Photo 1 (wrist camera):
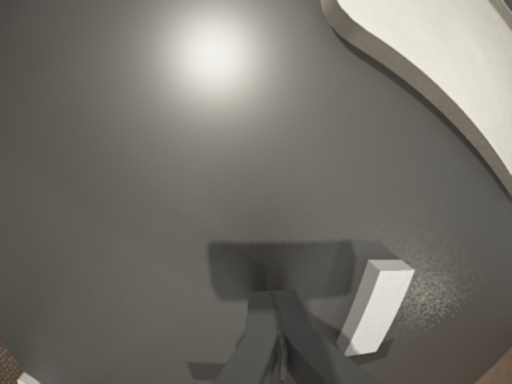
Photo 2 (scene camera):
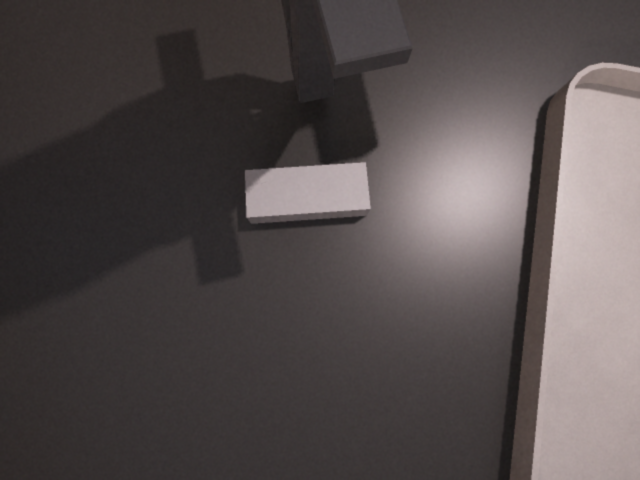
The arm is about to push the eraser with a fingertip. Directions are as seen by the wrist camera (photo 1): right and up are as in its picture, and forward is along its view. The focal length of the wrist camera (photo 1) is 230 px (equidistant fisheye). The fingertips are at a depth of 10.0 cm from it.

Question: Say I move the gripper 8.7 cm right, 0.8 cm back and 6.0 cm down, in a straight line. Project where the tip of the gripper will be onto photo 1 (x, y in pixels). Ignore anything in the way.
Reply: (406, 371)

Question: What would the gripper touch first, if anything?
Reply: Nothing

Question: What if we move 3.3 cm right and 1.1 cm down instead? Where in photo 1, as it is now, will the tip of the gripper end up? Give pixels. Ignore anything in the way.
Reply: (336, 320)

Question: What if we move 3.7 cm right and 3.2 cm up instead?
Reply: (352, 238)
